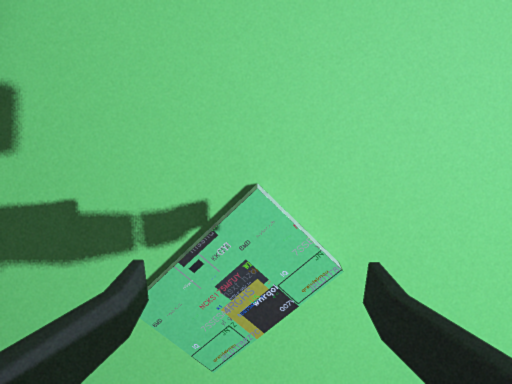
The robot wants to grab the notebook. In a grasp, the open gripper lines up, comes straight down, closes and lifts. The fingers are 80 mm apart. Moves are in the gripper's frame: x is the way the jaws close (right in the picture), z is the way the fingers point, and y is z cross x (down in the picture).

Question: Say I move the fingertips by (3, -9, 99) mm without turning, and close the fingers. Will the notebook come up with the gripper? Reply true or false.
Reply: false
